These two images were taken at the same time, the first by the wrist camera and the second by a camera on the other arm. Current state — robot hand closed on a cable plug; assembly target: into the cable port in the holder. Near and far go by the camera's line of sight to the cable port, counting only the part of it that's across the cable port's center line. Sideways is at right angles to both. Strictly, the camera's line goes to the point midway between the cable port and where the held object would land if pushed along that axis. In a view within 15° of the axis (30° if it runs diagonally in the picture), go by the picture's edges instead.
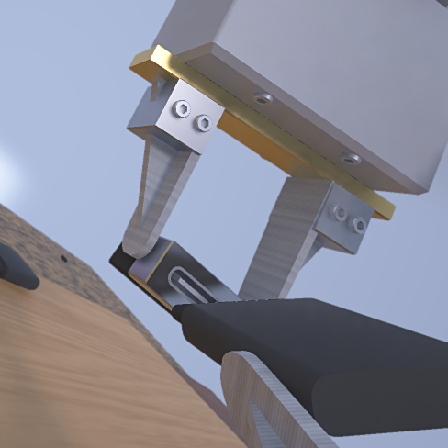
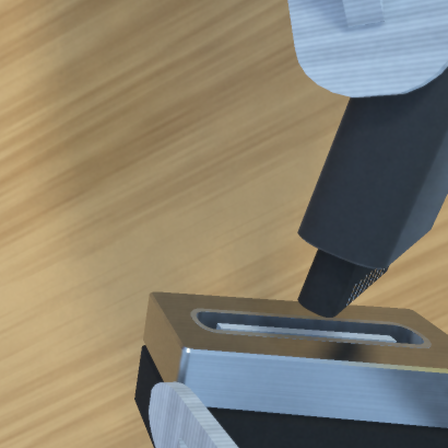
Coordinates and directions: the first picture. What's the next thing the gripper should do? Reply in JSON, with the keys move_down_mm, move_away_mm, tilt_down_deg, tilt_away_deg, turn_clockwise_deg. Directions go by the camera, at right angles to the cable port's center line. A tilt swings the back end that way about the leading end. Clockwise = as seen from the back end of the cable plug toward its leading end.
{"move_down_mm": 1.9, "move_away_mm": 2.9, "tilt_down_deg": 1, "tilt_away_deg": 9, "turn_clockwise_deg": 41}
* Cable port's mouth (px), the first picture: (213, 308)
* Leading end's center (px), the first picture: (230, 309)
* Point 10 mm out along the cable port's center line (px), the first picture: (240, 323)
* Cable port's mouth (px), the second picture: (305, 327)
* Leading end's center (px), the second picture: (346, 284)
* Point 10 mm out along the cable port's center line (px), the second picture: (319, 270)
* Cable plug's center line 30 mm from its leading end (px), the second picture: (430, 89)
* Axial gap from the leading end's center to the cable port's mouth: 9 mm
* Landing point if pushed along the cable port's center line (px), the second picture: (333, 334)
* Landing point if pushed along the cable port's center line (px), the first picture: (207, 297)
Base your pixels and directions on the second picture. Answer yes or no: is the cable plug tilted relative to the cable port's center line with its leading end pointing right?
No
